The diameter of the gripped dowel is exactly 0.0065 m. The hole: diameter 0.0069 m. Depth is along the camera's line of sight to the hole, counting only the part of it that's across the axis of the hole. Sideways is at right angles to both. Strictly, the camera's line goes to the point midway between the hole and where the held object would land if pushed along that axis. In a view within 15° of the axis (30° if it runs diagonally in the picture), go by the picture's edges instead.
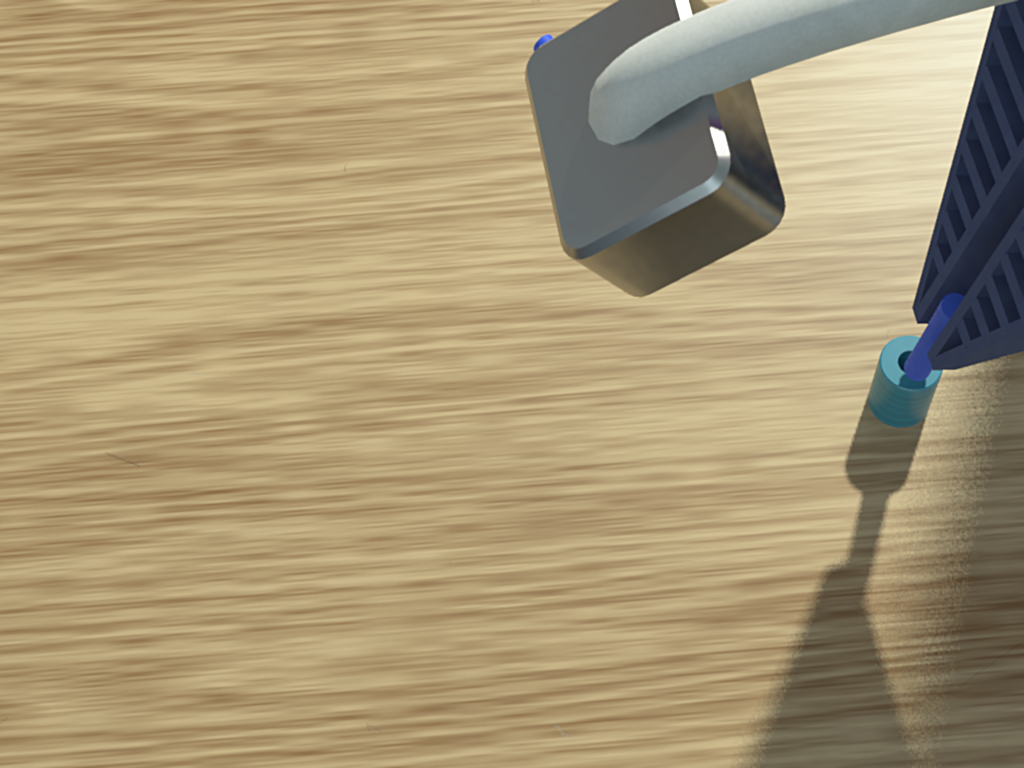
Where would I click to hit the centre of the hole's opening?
(911, 362)

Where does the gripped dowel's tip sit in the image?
(917, 368)

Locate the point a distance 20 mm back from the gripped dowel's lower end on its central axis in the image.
(935, 339)

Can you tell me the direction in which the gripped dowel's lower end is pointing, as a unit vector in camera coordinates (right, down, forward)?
[-0.02, 0.34, 0.94]

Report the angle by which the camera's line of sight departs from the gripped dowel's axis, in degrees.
24

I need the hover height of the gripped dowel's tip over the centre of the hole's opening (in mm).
2.5

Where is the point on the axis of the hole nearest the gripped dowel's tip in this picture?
(913, 357)

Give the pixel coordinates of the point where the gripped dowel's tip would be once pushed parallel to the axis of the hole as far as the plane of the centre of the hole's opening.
(915, 373)

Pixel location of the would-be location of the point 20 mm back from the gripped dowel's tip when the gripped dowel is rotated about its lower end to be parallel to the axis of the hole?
(930, 329)

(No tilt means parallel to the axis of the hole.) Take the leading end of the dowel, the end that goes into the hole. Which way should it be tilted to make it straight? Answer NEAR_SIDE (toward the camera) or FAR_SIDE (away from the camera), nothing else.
NEAR_SIDE

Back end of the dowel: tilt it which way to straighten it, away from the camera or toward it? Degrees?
Away from the camera, 6°

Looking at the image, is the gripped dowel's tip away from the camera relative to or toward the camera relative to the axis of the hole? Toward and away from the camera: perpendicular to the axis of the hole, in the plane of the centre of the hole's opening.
Toward

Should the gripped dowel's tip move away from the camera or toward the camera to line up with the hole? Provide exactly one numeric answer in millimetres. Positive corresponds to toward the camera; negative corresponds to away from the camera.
-2.6
